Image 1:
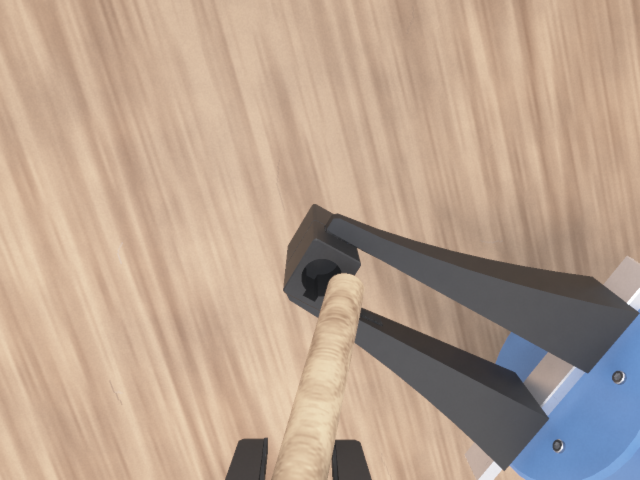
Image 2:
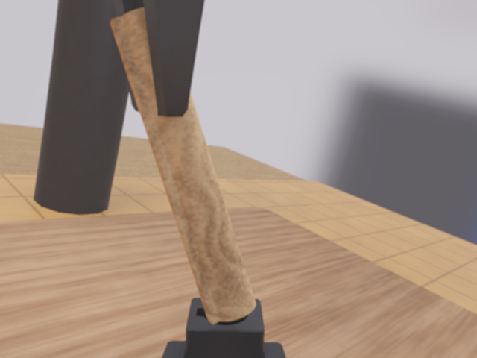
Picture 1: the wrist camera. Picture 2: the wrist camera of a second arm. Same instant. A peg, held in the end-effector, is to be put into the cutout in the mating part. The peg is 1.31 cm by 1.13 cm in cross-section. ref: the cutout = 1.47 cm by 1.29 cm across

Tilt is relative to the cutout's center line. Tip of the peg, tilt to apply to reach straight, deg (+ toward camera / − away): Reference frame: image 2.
-3°
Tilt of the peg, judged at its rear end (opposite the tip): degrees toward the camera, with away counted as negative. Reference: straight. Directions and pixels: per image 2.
-3°
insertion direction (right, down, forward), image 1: [-0.02, -0.33, 0.94]
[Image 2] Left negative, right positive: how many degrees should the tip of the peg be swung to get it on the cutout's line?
-18°
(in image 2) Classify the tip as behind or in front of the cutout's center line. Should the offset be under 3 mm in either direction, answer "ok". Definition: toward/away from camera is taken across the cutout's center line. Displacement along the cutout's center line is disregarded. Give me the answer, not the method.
in front
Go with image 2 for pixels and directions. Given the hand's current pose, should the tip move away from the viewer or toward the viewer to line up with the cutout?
away
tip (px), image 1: [346, 288]
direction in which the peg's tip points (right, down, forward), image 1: [0.19, -0.54, 0.82]
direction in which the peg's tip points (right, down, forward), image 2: [0.29, 0.95, 0.14]
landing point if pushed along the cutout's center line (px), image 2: [234, 326]
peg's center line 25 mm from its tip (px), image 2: [207, 220]
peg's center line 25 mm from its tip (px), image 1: [332, 346]
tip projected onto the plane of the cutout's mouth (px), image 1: [345, 281]
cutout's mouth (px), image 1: [321, 277]
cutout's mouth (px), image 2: [225, 312]
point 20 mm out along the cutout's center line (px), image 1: [323, 306]
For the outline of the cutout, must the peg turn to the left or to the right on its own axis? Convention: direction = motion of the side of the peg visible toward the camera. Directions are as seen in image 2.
left
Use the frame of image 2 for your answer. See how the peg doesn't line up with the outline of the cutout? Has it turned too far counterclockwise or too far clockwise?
counterclockwise
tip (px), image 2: [235, 309]
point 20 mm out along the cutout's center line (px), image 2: [227, 245]
